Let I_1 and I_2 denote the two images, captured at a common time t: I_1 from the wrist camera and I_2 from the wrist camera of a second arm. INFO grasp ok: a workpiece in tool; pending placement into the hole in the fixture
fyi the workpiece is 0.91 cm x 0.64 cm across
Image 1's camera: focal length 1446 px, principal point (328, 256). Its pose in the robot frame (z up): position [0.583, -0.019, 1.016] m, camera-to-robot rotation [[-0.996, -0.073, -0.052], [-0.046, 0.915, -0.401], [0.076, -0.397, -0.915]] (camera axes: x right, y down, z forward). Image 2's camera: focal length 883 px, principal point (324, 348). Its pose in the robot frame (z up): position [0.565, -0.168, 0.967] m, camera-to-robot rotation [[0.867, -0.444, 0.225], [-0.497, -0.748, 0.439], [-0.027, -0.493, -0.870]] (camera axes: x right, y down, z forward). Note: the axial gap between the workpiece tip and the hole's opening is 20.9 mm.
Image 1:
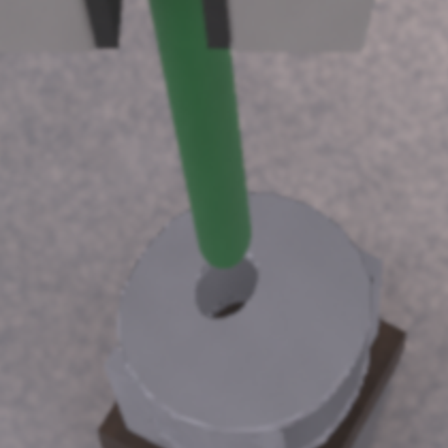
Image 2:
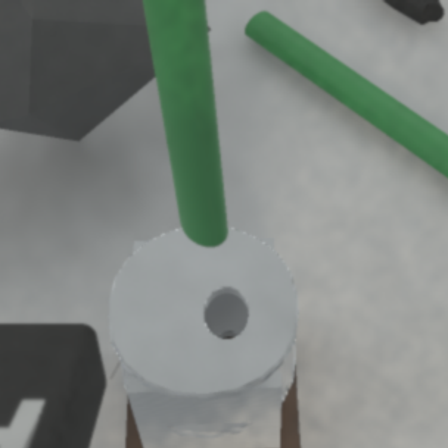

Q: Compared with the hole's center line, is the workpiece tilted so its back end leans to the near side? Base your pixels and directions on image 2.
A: No

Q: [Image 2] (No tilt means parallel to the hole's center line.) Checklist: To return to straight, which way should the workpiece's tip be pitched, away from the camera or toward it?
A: The tip should be pitched 3° away from the camera.

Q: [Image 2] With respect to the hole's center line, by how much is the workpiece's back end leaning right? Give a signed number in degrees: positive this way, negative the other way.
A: -1

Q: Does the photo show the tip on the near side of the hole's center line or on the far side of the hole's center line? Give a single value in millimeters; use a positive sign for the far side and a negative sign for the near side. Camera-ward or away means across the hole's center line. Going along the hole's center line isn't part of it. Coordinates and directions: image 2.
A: 2.3

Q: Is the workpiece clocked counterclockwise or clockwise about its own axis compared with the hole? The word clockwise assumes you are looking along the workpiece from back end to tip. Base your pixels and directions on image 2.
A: Counterclockwise
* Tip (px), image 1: (224, 232)
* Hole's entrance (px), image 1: (226, 283)
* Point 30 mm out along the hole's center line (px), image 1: (209, 171)
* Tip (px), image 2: (204, 225)
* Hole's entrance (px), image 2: (226, 312)
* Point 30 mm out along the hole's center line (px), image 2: (218, 196)
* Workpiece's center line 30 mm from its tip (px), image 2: (182, 60)
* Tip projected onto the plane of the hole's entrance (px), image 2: (211, 302)
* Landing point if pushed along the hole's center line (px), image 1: (234, 305)

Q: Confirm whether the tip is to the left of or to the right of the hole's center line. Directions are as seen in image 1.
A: Right
